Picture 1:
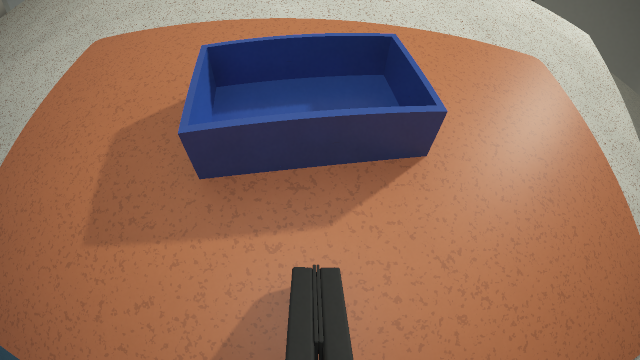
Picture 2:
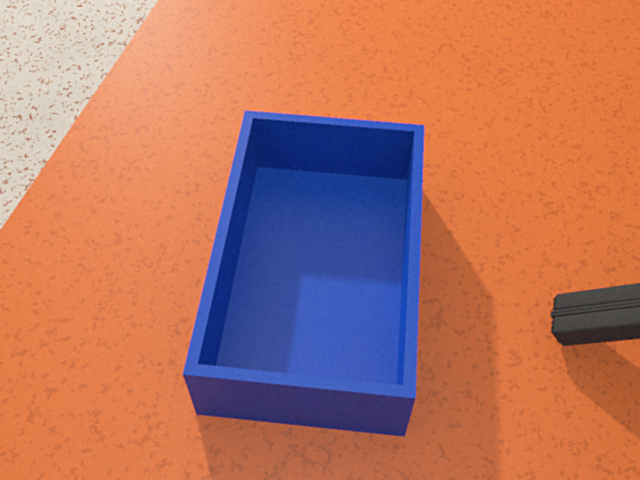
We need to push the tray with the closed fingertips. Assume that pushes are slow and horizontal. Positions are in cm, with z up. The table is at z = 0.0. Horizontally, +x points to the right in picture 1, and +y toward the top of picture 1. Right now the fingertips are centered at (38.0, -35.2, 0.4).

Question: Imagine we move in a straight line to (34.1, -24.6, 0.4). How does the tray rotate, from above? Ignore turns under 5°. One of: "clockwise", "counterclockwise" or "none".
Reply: clockwise

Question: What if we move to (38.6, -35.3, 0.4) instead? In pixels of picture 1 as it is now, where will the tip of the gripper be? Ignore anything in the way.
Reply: (331, 277)

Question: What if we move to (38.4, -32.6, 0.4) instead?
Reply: (324, 215)

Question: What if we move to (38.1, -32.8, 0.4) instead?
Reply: (317, 220)
